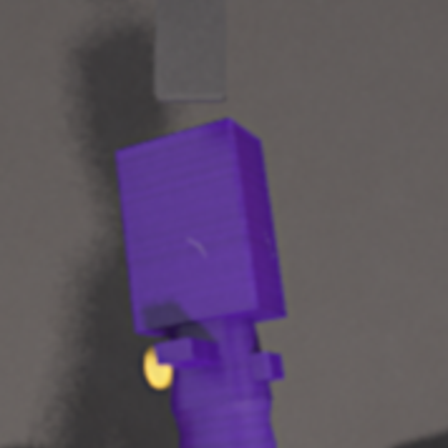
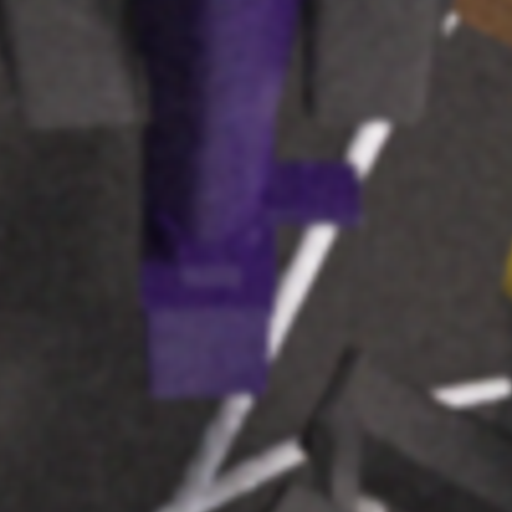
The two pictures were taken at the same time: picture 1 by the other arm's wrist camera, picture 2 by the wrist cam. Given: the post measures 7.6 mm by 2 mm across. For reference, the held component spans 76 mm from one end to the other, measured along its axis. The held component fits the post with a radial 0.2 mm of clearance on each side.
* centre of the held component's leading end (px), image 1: [188, 144]
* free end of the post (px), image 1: [190, 101]
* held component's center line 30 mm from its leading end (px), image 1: [219, 390]
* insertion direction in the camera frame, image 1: [0.01, -1.00, 0.00]
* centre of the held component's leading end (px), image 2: [205, 312]
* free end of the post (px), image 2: [342, 380]
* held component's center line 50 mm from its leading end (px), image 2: [214, 42]
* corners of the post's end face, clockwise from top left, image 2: [351, 347], [362, 351], [333, 414], [322, 409]
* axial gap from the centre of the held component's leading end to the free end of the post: 2 mm
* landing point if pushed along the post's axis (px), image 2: [206, 321]
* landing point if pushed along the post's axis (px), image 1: [188, 131]
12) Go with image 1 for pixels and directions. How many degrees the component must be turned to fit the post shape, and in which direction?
24° clockwise
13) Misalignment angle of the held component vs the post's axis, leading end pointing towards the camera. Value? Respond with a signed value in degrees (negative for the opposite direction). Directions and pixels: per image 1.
-7
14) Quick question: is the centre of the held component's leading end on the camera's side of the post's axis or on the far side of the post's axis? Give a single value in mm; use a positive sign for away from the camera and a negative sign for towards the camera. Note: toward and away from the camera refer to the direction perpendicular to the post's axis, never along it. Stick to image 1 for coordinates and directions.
13
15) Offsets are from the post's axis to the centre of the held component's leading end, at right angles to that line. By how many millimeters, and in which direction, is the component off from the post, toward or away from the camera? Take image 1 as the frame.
13 mm away from the camera
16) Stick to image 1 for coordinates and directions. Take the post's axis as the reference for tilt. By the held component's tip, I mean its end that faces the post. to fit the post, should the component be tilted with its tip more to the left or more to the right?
right
